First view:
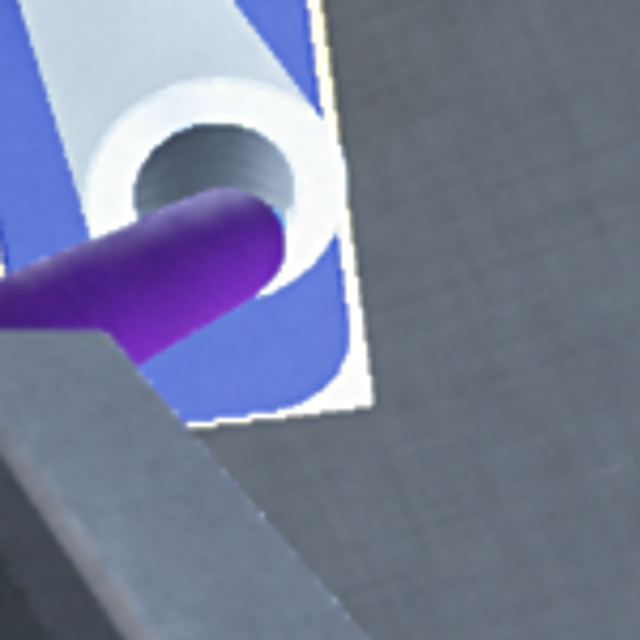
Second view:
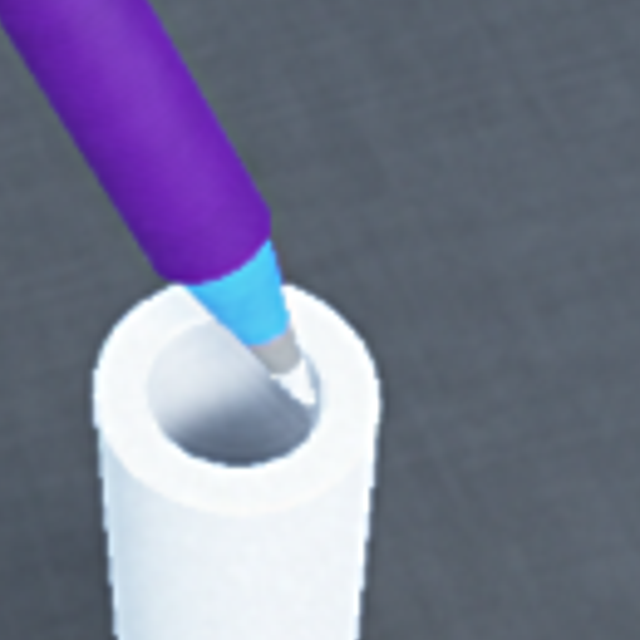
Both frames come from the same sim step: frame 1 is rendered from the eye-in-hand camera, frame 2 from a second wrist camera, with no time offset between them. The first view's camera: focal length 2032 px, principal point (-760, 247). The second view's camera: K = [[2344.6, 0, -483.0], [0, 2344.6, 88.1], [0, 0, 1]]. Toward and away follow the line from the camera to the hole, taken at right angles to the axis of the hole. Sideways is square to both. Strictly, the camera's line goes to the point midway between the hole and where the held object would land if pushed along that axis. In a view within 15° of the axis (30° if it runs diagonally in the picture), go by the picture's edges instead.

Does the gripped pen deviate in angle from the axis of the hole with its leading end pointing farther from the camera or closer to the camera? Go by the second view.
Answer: closer

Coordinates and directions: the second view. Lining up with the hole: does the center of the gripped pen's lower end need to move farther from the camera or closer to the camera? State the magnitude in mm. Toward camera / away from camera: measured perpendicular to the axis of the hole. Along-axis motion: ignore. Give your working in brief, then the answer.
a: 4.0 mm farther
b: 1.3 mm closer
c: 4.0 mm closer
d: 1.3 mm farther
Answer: The second view: leading end at (308, 400), hole at (234, 388)
The first view: leading end at (284, 214), hole at (213, 194)
Let g be the gap along the axis, d the offset away from the second view's camera, and s the offset to the right in the second view
s ≈ 4.5 mm
In the second view it looks -0.6 mm out along the axis: 0.49 g + 0.87 d - 0.03 s = -0.6
In the first view it looks 3.3 mm out along the axis: 0.33 g - 0.87 d + 0.37 s = 3.3
Solving: g = 1.4 mm, d = -1.3 mm
=> d

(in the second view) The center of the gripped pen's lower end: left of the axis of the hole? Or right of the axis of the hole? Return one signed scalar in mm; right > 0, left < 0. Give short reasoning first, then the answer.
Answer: Leading end at (308, 400), hole at (234, 388)
Gap along the axis ≈ 1.4 mm
Pushed straight in, it lands at (307, 411)
Its miss has a component of 74.1 px right
Scale that way ≈ 16.44 px/mm
Offset = 74.1 / 16.44 = 4.5 mm
=> 4.5

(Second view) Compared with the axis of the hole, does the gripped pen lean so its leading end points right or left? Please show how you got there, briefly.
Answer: Leading end at (308, 400)
30 mm back along its center line: (108, 69)
If it were straight, that would be at (321, 123)
The difference has a component of 216.7 px left
At about 18.93 px/mm, that's 216.7 / 18.93 = 11.4 mm
Its back end leans asin(11.4 / 30) = 22° that way, so its leading end points right
=> right
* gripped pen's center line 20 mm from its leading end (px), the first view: (206, 254)
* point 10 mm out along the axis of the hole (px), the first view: (235, 238)
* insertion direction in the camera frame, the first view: [0.28, -0.32, 0.90]
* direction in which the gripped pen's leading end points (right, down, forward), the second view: [0.54, 0.69, 0.48]
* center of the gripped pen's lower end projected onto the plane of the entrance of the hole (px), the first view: (281, 208)
